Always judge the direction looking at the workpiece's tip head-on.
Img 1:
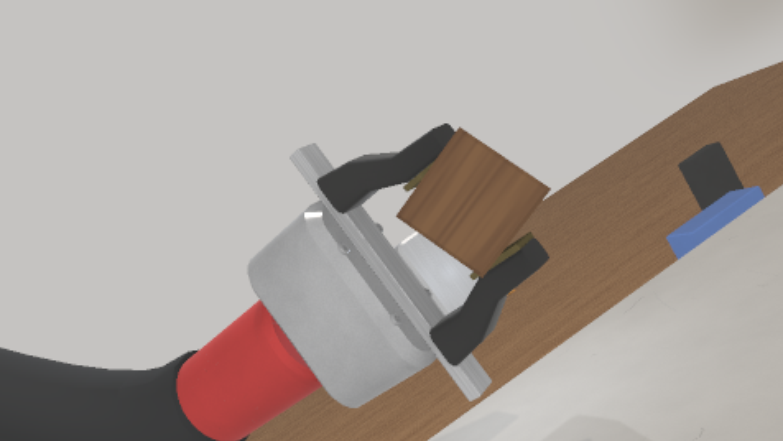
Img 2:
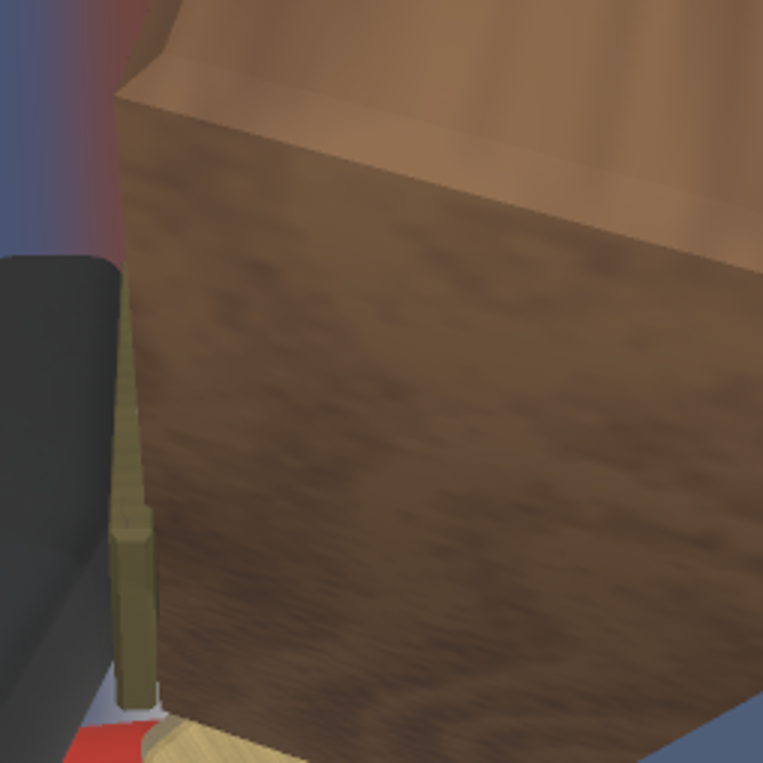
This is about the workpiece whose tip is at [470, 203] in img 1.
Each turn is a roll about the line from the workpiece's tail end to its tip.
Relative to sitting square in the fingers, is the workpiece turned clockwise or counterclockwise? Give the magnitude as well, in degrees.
Counterclockwise, 17.7 degrees
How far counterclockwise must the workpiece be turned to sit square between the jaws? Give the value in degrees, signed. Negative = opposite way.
-17.7
